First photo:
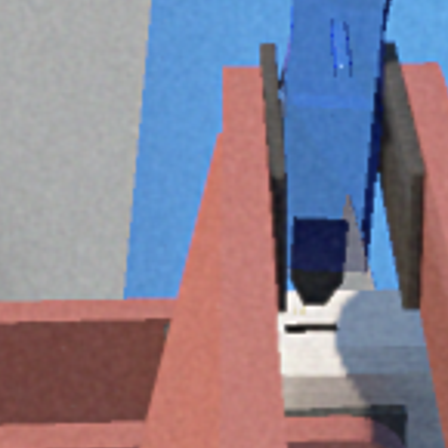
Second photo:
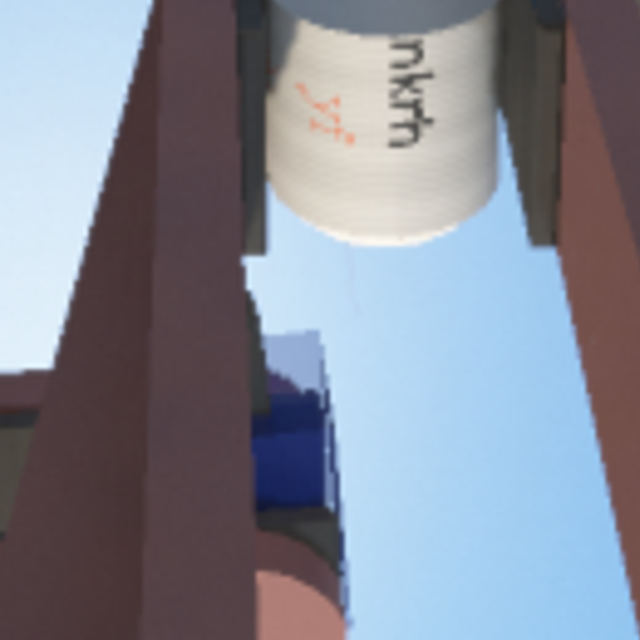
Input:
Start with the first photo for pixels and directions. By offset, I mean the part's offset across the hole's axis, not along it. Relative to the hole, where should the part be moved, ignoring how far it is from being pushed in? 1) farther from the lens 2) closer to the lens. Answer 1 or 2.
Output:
1
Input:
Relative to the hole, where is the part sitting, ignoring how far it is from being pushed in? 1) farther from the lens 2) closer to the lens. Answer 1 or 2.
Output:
2
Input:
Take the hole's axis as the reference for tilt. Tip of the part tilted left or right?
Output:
Left
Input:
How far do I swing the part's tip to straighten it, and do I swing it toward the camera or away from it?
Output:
4°, away from the camera
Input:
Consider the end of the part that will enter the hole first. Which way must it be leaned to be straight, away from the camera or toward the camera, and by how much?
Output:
Away from the camera, 4°
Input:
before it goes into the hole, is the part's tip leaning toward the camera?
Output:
yes
